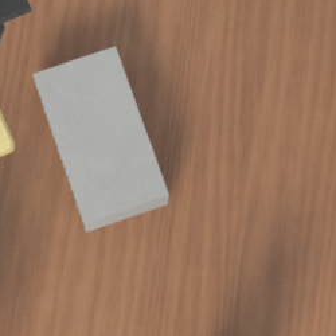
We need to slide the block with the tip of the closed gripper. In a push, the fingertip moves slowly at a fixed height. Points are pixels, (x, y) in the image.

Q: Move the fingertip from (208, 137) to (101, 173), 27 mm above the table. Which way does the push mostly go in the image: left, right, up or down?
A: left

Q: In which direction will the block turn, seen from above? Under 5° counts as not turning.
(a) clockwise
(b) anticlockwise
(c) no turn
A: a
